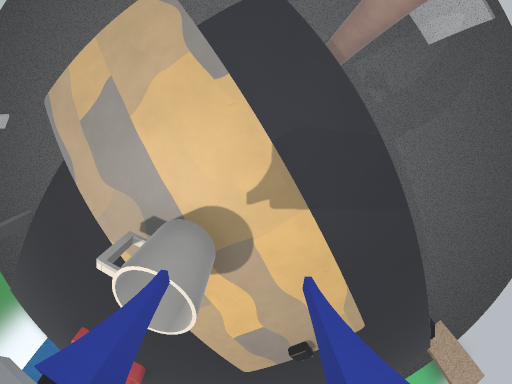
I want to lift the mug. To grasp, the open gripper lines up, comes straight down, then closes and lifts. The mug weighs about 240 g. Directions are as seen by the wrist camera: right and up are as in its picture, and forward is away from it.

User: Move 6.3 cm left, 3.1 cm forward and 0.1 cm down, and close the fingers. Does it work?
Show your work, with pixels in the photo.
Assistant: Open fingertips: (119, 255) and (213, 267)
Their height above the table: 8.3 cm
Way in: clear.
The fingers overlap it by 1.8 cm from their tips.
They meet a corner or a slope.
That's too steep for friction to hold.
Answer: No.

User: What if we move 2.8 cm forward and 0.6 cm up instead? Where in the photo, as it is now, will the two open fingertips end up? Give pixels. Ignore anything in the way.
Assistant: (181, 255) and (296, 259)

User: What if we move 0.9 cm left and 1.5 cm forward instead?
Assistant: (165, 267) and (286, 273)

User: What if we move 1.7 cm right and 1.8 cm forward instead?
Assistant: (199, 268) and (320, 270)

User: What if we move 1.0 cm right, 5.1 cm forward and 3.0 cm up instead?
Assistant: (201, 221) and (303, 224)
